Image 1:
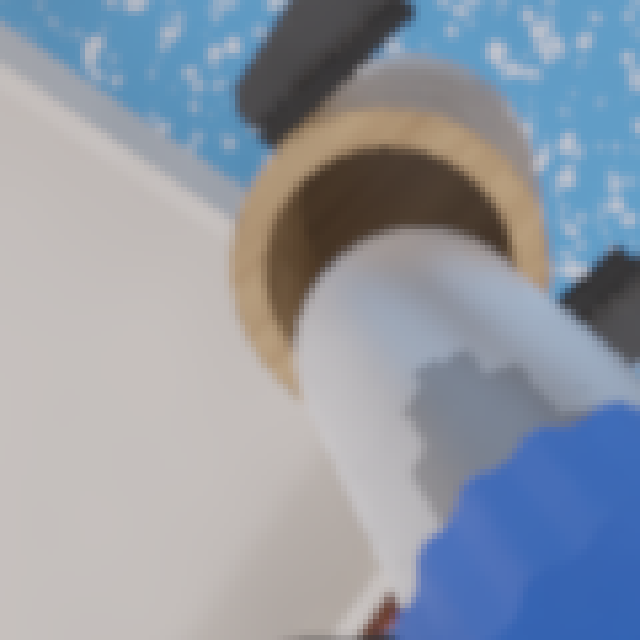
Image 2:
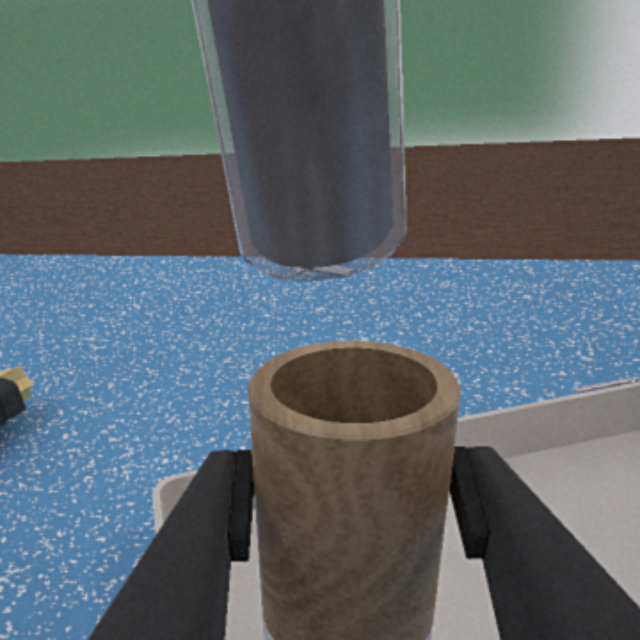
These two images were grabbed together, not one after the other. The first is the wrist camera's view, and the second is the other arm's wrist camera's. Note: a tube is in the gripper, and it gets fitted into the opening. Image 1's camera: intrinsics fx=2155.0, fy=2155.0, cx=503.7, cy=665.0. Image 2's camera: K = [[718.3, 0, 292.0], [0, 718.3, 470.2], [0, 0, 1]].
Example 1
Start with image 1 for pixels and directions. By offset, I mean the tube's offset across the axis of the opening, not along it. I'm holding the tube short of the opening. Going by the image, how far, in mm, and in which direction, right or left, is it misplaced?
2 mm, right

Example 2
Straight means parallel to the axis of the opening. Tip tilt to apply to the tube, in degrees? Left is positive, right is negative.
-10°

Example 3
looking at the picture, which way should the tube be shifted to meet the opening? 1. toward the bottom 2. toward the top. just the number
2

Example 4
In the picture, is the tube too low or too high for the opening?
It's too low in the picture.

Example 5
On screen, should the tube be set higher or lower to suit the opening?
higher
